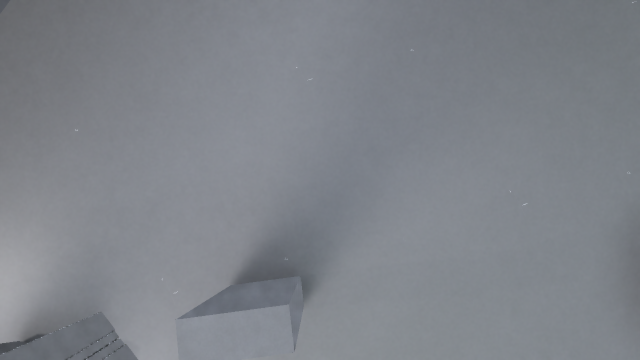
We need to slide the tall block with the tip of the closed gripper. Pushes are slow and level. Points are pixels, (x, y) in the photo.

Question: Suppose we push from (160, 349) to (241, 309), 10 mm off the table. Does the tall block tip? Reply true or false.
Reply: false
